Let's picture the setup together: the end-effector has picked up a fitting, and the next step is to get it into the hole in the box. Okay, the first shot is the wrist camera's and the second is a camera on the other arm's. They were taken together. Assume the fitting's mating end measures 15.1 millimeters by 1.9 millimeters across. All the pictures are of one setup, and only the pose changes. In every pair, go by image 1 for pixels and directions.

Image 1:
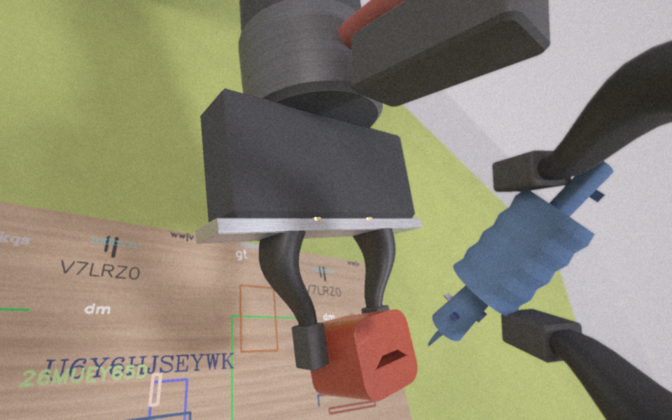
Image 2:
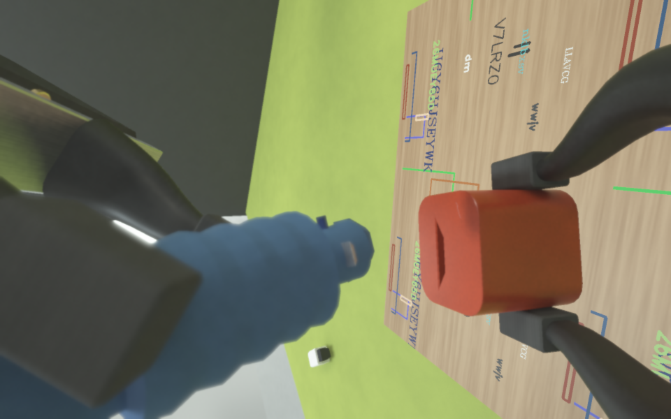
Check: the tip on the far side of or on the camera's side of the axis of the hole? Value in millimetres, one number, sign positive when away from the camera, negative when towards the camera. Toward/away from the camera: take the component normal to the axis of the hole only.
-7
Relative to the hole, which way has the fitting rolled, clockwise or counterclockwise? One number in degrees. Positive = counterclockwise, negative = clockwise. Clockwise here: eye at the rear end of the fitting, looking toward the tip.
6.0
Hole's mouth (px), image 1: (391,357)
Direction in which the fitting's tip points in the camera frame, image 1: [-0.52, 0.78, 0.34]
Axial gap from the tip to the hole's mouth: 25 mm

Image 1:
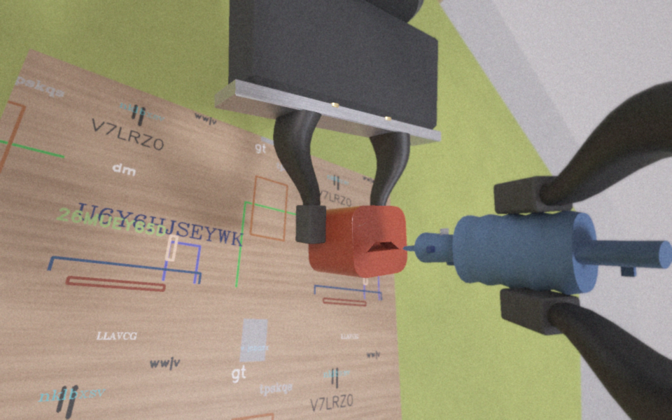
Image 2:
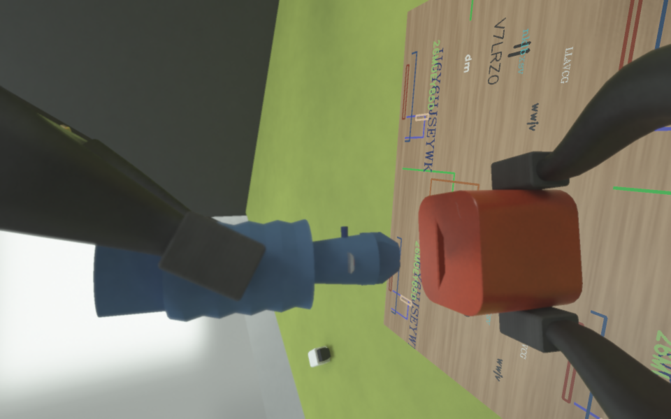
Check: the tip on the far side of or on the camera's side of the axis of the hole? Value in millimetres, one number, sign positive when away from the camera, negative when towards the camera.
0
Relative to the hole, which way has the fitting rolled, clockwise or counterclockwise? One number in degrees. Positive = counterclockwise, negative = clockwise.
0.0
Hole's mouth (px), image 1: (384,246)
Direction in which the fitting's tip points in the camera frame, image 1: [-0.63, 0.06, 0.78]
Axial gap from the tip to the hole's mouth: 14 mm

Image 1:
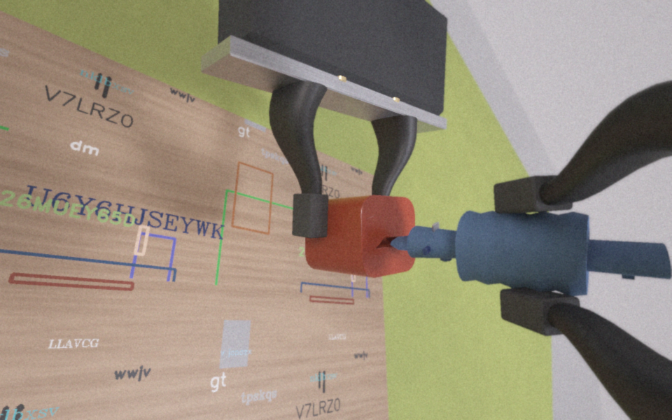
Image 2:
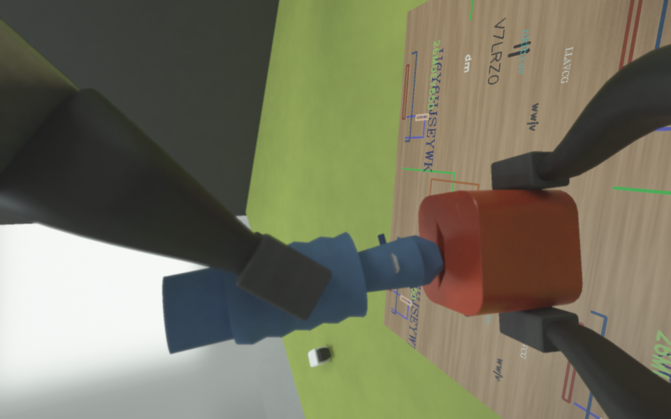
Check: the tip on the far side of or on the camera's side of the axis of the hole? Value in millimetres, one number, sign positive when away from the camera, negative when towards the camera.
0
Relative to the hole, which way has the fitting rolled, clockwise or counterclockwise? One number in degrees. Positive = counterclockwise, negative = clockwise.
14.7
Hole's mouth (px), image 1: (393,241)
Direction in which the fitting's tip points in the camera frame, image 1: [-0.78, -0.01, 0.62]
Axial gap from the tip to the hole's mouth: 1 mm

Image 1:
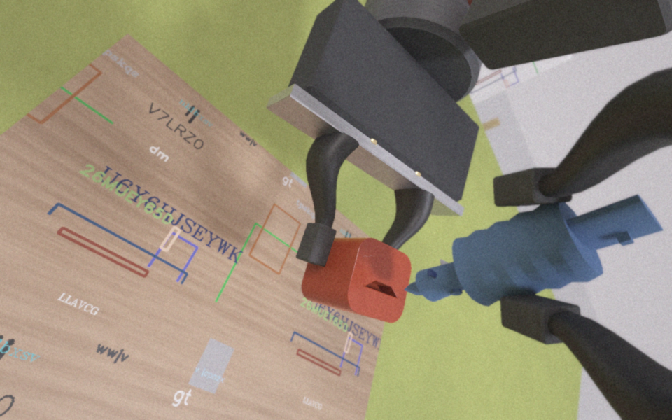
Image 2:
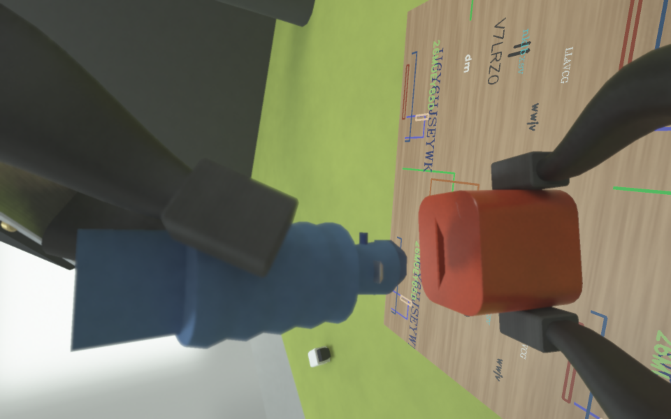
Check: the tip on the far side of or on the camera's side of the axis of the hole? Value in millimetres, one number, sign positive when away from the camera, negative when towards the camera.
3
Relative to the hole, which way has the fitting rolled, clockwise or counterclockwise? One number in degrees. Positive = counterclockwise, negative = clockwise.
-1.2
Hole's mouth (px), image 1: (383,288)
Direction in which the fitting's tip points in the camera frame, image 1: [-0.64, 0.41, 0.65]
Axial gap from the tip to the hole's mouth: 12 mm

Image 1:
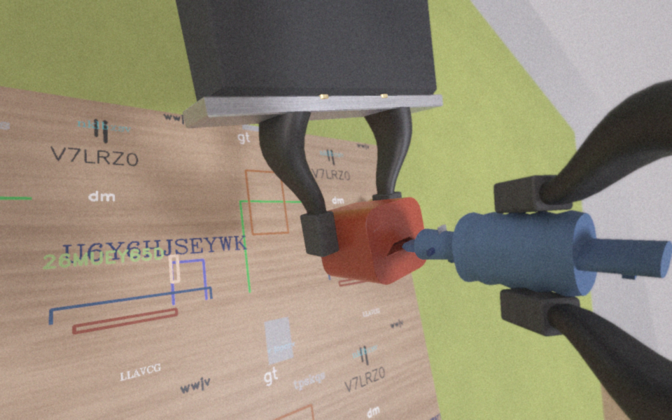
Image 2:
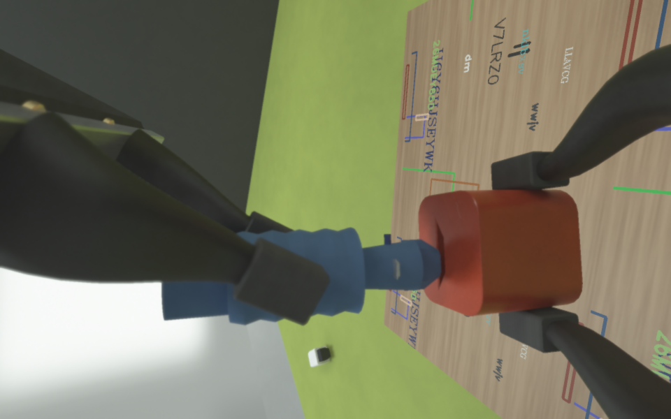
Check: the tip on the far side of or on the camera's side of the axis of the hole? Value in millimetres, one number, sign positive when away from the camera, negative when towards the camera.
3
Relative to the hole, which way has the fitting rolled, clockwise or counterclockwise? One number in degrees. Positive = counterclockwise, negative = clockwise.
1.6
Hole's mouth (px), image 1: (403,244)
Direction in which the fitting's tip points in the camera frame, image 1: [-0.63, 0.03, 0.77]
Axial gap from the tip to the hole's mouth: 0 mm

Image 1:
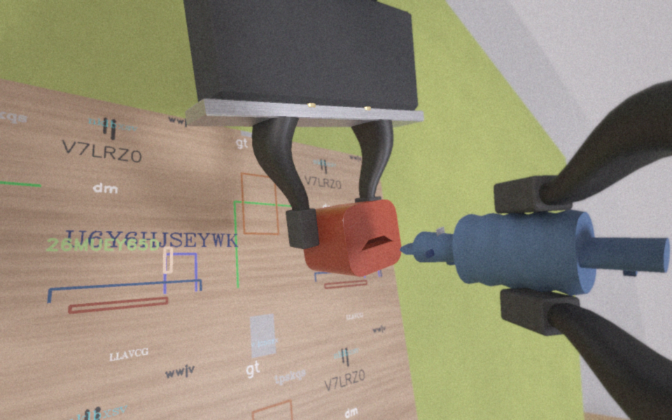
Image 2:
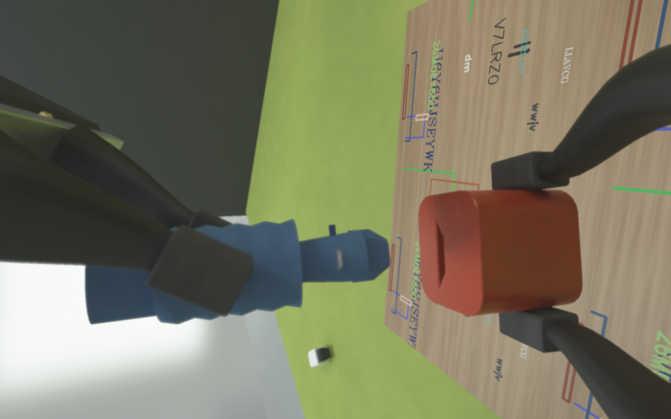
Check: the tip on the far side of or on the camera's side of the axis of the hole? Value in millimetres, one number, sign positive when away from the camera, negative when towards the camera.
-1
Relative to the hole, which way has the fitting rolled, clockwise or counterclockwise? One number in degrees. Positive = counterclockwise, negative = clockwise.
3.6
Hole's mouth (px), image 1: (377,241)
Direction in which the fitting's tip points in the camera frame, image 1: [-0.67, 0.05, 0.74]
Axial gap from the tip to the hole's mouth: 16 mm
